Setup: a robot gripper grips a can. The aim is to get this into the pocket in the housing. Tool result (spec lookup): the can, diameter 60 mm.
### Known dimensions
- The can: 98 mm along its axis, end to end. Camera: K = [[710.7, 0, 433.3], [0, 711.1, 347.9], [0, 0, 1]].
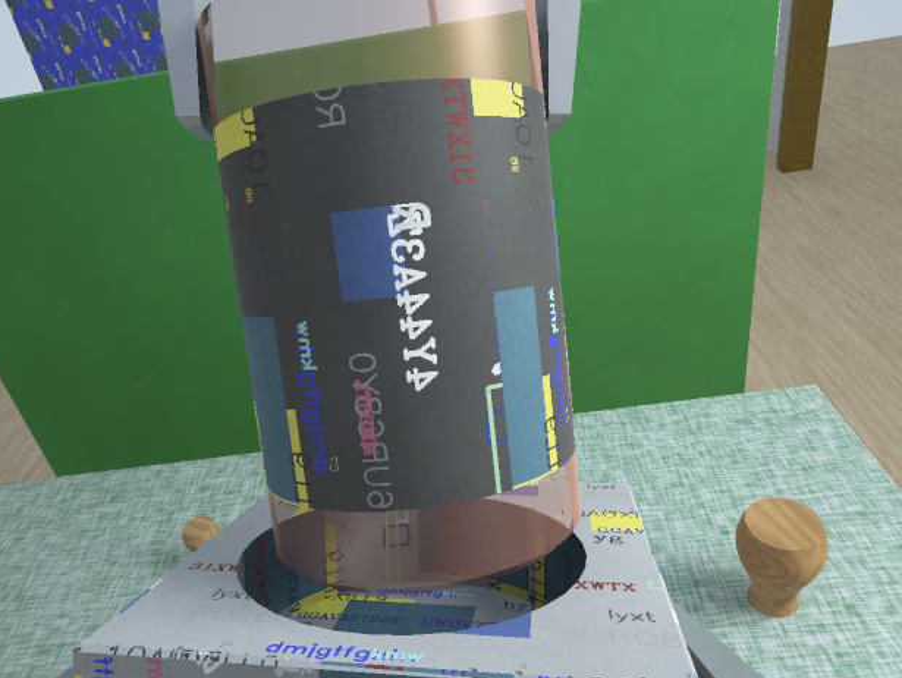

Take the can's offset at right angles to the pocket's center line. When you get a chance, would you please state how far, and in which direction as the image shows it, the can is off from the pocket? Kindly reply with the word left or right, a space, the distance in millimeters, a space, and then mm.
right 3 mm

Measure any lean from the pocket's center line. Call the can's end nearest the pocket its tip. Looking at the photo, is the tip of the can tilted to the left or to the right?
To the right.

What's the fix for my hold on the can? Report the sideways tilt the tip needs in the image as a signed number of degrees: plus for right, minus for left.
-5.2°

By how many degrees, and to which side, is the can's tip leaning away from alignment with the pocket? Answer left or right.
5.2 degrees, right
